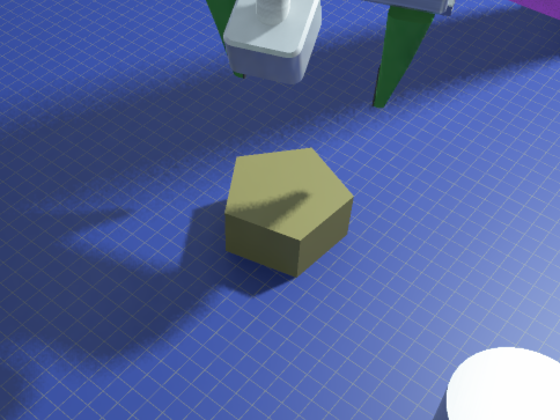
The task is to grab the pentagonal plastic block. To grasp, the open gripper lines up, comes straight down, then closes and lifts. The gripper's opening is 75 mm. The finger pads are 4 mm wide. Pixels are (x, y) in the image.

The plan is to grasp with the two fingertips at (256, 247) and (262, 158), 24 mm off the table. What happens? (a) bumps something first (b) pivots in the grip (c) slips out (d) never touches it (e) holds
e
